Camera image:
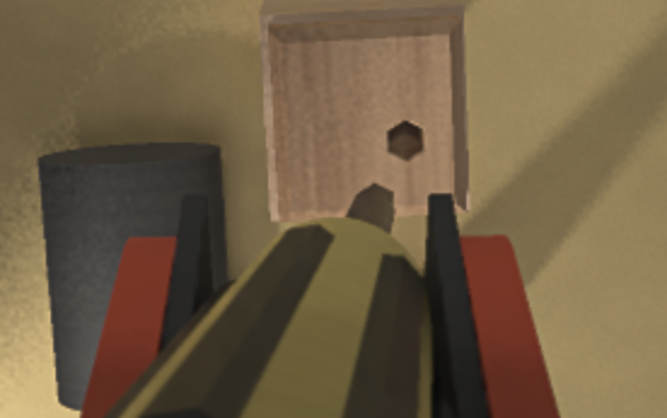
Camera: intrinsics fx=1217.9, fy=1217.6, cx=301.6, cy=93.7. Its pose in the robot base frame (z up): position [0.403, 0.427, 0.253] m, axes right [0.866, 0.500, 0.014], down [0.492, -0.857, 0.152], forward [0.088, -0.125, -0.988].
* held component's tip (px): (375, 203)
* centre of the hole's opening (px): (406, 140)
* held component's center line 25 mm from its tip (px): (361, 242)
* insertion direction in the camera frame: [-0.01, -0.15, 0.99]
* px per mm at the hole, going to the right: 8.1
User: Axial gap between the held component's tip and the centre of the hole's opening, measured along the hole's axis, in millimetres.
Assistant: Hard to tell from nearly end-on: about 20 to 36 mm. A side view would settle it.
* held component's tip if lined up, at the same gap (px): (433, 193)
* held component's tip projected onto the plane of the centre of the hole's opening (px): (359, 148)
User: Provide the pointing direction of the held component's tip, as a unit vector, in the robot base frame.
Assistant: [0.16, -0.04, -0.99]
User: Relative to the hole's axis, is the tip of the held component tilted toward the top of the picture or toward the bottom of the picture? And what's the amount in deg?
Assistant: 7° down
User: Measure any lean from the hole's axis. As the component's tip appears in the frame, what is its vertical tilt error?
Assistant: Tip tilted down
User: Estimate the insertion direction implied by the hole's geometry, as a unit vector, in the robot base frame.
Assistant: [0.00, 0.00, -1.00]
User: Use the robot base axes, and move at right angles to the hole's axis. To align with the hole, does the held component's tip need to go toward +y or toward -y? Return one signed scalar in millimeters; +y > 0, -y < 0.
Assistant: 4
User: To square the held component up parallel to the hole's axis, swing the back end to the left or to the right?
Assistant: right
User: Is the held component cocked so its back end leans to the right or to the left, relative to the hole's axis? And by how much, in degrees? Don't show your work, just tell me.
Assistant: 7° left
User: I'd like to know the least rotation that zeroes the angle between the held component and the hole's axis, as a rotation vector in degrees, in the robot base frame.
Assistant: [2, 9, 0]
